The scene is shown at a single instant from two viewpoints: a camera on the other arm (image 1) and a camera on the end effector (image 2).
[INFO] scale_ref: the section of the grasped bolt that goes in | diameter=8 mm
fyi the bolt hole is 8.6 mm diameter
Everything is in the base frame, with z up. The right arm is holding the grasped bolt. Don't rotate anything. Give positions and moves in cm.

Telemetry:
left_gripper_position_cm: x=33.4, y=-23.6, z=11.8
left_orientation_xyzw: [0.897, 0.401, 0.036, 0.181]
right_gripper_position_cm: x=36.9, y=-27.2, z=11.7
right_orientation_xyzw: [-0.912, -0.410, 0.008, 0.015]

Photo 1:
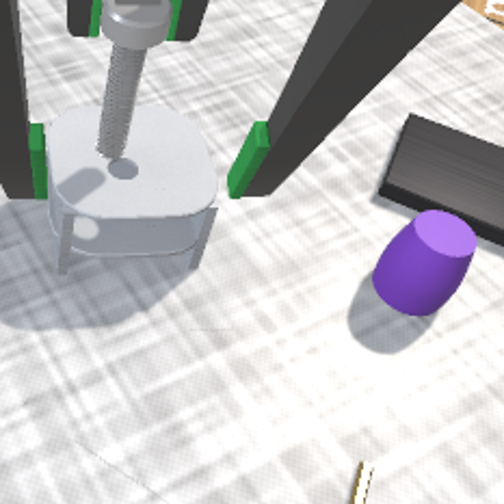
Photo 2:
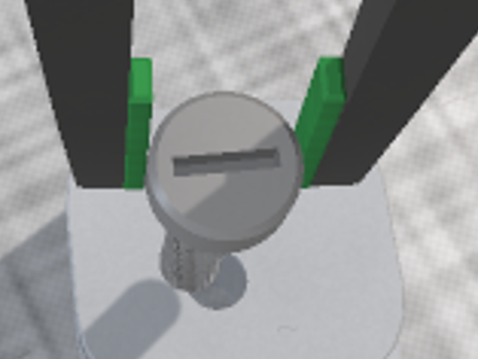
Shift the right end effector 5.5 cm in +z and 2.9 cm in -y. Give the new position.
x=36.9, y=-30.1, z=17.2
